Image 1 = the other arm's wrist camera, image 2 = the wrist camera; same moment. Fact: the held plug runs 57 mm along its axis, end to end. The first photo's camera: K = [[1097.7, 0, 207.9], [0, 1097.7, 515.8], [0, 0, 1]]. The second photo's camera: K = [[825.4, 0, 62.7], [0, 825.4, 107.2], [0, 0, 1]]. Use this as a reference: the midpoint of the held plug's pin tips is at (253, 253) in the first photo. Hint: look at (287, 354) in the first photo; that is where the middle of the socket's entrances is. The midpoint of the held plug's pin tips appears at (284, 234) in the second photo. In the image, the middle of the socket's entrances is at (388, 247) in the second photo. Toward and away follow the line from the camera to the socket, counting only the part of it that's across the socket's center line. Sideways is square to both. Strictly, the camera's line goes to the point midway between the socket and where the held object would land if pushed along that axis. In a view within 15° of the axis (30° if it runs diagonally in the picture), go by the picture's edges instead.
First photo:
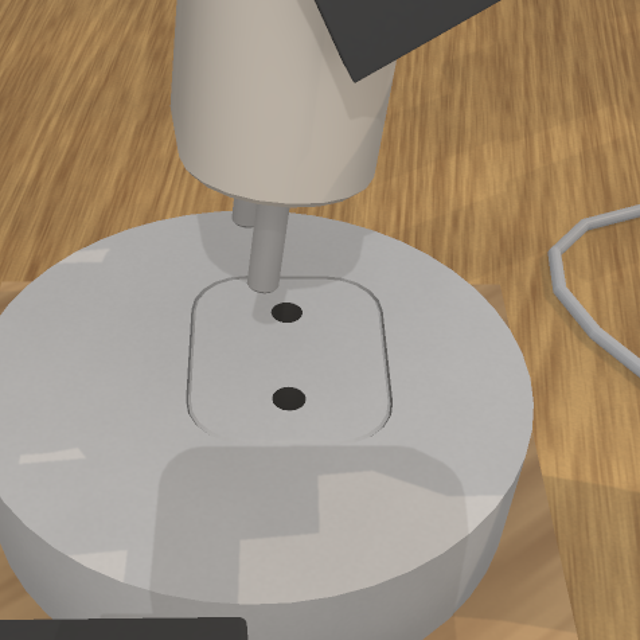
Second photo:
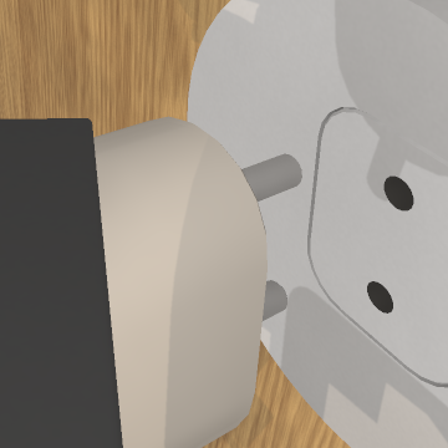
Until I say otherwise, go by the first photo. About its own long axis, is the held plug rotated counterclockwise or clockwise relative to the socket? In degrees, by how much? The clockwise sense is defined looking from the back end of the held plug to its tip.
6.7° counterclockwise

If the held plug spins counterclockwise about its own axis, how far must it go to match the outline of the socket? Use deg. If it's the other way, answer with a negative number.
-6.7

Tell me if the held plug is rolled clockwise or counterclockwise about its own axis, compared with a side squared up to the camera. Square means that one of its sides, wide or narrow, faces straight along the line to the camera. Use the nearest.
counterclockwise

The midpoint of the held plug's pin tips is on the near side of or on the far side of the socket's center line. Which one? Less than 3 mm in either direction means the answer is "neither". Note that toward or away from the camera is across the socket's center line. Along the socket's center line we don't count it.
far side

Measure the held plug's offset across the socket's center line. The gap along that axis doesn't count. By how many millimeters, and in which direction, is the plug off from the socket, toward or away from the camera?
5.4 mm away from the camera

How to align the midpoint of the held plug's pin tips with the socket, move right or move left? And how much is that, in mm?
5.5 mm right

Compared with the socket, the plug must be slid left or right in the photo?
Right

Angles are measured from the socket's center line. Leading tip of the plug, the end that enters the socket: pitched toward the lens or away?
Toward the lens
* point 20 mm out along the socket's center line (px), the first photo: (293, 242)
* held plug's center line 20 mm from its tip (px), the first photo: (270, 114)
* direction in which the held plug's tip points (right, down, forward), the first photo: [-0.08, 0.75, 0.66]
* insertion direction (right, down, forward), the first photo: [0.02, 0.64, 0.77]
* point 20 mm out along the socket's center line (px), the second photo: (273, 308)
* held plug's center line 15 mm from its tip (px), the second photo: (198, 271)
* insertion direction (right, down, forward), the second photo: [0.88, -0.32, 0.36]
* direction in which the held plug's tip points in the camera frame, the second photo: [0.83, -0.23, 0.51]
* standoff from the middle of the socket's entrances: 14.0 mm
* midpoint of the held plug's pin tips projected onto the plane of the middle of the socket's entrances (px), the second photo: (364, 195)
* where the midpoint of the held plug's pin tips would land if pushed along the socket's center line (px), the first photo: (252, 329)

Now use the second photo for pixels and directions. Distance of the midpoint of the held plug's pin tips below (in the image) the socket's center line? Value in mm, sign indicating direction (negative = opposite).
-7.6

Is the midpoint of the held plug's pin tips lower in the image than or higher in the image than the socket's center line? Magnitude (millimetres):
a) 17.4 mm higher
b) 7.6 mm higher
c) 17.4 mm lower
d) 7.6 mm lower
b
